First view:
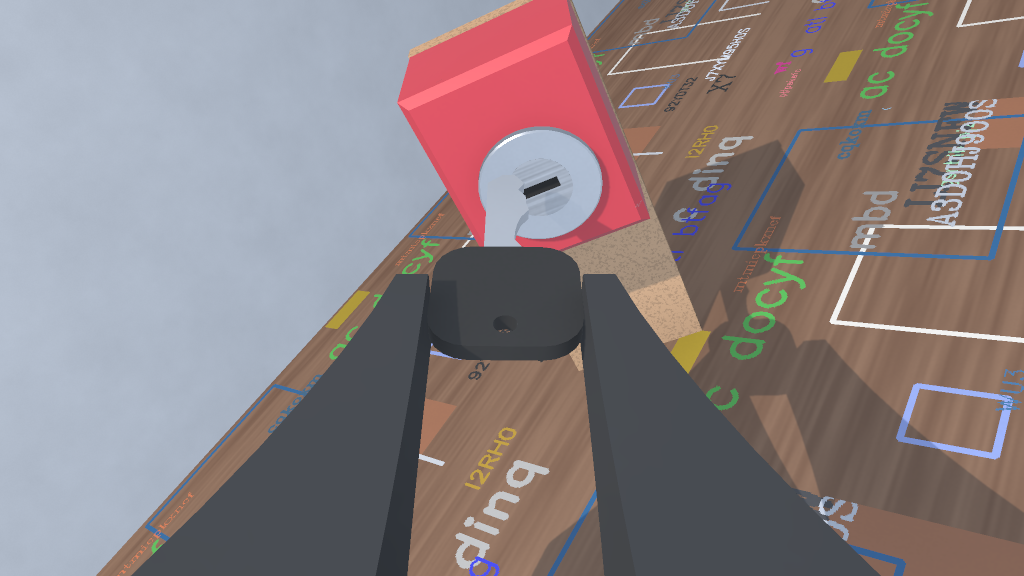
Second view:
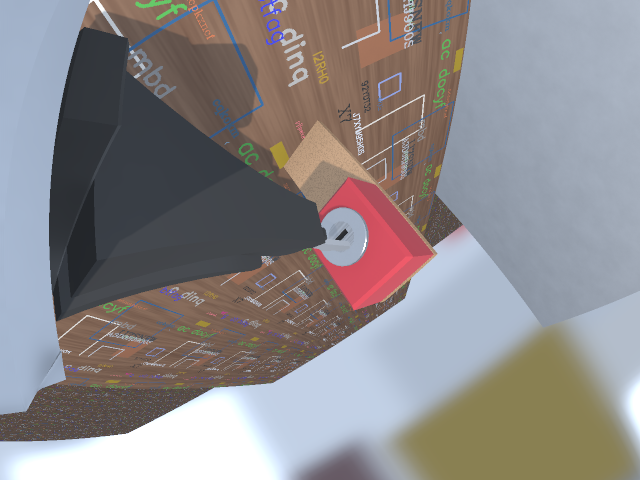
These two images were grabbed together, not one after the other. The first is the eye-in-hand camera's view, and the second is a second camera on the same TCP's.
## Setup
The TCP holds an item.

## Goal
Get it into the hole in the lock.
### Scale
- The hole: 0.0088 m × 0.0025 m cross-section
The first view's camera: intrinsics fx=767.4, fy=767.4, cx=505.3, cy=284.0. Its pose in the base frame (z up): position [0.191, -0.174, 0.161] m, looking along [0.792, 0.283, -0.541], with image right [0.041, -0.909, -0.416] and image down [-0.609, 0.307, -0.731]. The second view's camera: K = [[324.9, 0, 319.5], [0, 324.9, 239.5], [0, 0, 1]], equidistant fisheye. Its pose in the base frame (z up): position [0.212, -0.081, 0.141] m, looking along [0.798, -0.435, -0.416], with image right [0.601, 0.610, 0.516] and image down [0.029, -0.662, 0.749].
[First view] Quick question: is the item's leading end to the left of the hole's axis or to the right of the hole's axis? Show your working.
Tip at (508, 179), hole at (540, 188)
Gap along the axis ≈ 8.6 mm
Pushed straight in, it lands at (508, 160)
Its miss has a component of 30.6 px left
Scale that way ≈ 4.59 px/mm
Offset = 30.6 / 4.59 = 6.7 mm
Answer: Left
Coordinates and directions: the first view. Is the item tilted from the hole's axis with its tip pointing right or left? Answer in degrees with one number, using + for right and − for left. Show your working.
Tip at (508, 179)
50 mm back along its center line: (504, 352)
If it were straight, that would be at (509, 337)
The difference has a component of 5.9 px left
At about 6.44 px/mm, that's 5.9 / 6.44 = 0.9 mm
Its back end leans asin(0.9 / 50) = 1° that way, so its tip points right
Answer: 1
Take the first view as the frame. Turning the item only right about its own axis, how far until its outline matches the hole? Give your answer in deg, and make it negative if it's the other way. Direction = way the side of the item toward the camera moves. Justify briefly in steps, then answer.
Across its tip, its midline runs from (502, 179) to (514, 179)
Matched to the hole, that would run from (503, 181) to (514, 177)
So it's rolled about 25° right
Answer: -25
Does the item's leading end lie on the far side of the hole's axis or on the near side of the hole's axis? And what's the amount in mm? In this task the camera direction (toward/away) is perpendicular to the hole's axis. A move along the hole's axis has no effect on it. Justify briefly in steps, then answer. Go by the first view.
The first view: tip at (508, 179), hole at (540, 188)
The second view: tip at (345, 247), hole at (340, 236)
Let g be the gap along the axis, d the offset away from the first view's camera, and s the offset to the right in the first view
s ≈ -6.7 mm
In the first view it looks -2.3 mm out along the axis: 0.49 g + 0.87 d + 0.03 s = -2.3
In the second view it looks 4.3 mm across the axis (down is positive): -0.93 d + 0.36 s = 4.3
Solving: g = 8.5 mm, d = -7.2 mm
Answer: 7.2 mm to the near side
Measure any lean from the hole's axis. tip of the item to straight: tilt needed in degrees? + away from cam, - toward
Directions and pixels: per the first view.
+4°
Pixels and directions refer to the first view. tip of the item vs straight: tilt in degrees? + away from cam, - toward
-4°
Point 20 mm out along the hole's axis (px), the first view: (543, 237)
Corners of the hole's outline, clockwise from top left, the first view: (519, 190), (556, 176), (561, 185), (524, 199)
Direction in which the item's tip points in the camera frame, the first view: [0.02, -0.65, 0.76]
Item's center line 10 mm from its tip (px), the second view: (331, 245)
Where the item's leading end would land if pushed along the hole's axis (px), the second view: (356, 246)
